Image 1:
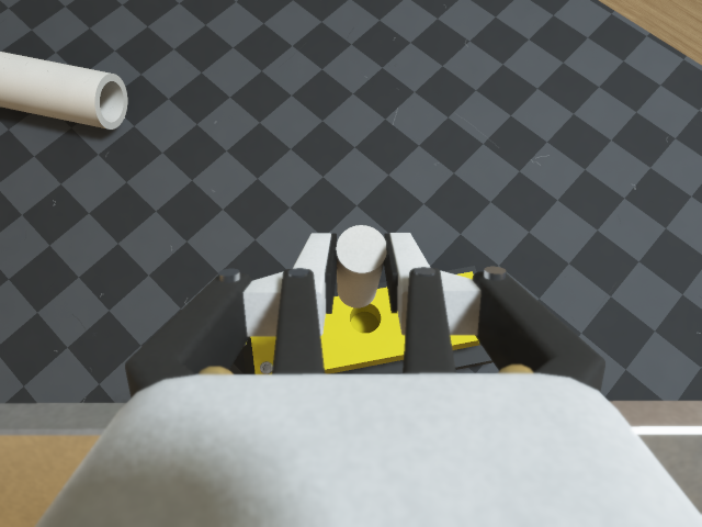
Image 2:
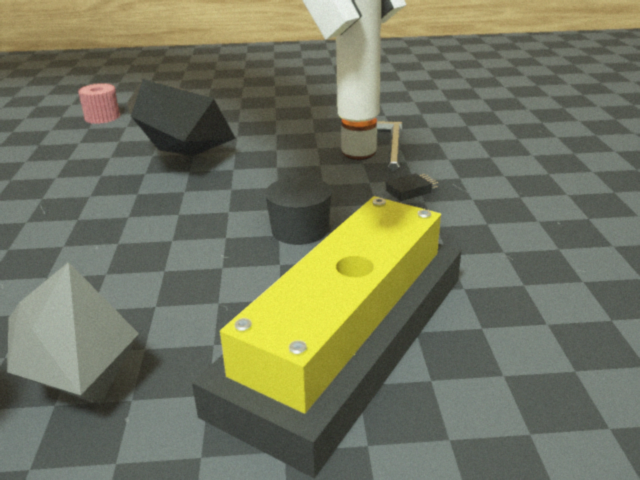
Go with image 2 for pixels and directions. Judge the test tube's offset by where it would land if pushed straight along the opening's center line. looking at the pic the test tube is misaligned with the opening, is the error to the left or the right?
to the right
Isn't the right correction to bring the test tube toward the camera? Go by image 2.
Yes
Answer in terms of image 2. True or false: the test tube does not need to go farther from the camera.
True
